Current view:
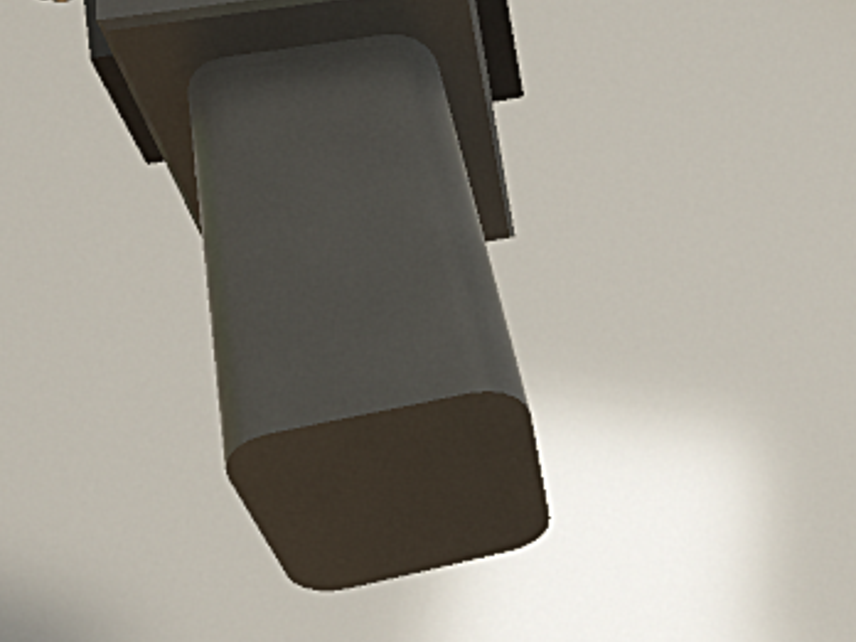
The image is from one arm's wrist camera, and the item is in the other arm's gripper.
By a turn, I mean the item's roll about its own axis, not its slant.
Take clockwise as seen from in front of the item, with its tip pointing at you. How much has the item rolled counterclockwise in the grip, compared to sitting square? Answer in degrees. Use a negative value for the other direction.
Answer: -1.6

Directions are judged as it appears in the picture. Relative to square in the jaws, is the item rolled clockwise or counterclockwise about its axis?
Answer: clockwise
